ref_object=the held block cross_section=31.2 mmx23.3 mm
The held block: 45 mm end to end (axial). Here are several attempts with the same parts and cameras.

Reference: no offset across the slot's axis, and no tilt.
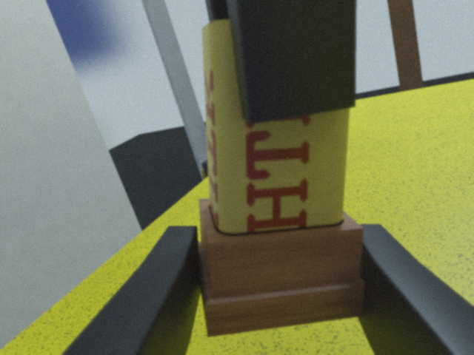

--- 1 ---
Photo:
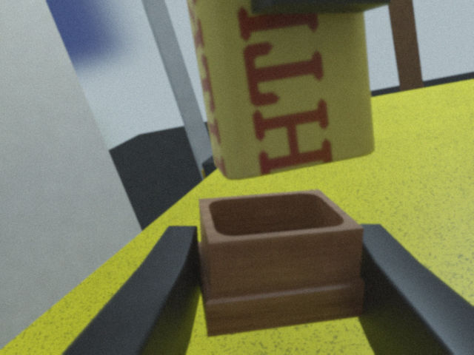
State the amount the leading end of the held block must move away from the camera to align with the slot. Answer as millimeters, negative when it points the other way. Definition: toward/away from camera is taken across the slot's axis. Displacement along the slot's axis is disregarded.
11.3
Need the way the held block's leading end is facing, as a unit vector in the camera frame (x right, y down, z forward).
[0.16, 0.96, 0.22]

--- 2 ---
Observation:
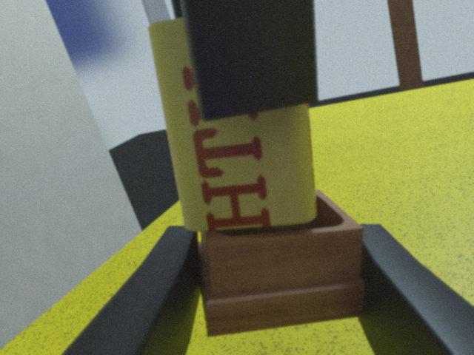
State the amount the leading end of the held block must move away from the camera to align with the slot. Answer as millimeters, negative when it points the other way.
2.9
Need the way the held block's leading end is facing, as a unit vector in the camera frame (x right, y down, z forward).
[0.13, 0.95, 0.29]

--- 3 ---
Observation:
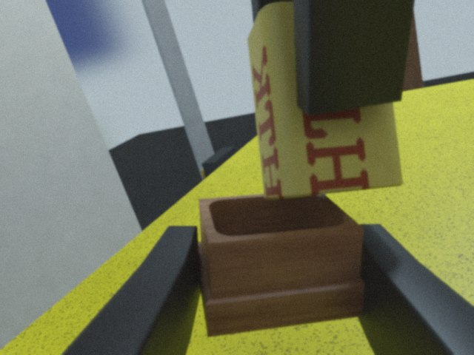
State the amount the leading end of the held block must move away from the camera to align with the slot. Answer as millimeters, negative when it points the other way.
-3.7
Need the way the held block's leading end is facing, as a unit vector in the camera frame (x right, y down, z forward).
[0.10, 0.99, -0.05]

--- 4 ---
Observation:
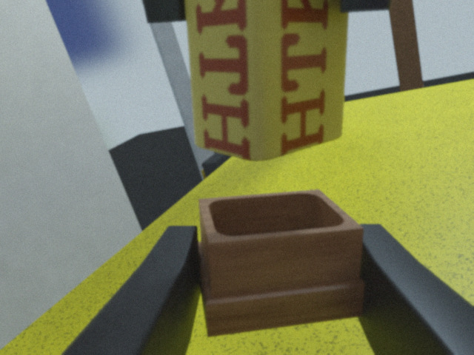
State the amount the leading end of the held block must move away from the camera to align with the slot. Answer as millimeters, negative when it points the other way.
2.7
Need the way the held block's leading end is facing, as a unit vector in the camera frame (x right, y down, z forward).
[0.04, 0.94, 0.33]

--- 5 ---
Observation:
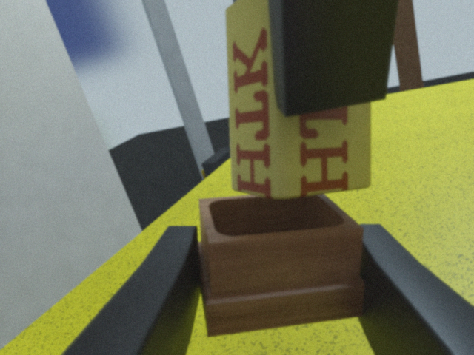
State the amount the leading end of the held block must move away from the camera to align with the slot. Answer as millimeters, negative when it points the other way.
-2.0
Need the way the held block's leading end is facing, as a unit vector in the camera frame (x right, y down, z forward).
[0.04, 0.99, 0.11]

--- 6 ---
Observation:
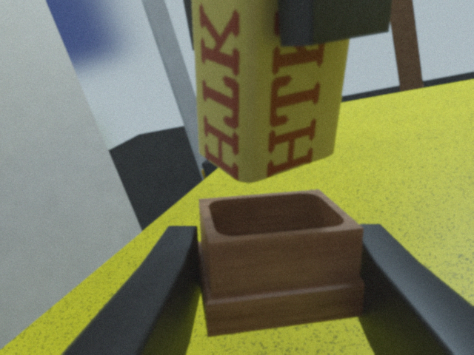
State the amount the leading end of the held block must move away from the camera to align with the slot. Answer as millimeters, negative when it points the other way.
-6.1
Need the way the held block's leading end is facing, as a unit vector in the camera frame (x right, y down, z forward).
[0.00, 0.87, 0.50]

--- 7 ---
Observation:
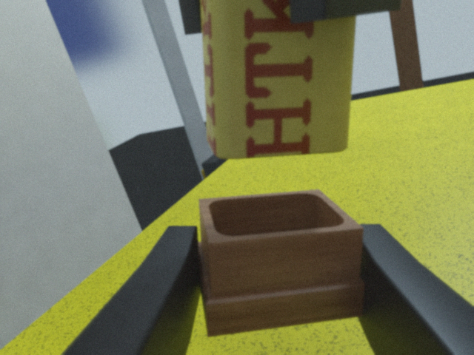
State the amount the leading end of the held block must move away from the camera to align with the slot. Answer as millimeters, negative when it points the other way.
0.0
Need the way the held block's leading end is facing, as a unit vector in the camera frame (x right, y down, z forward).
[0.02, 0.95, 0.31]
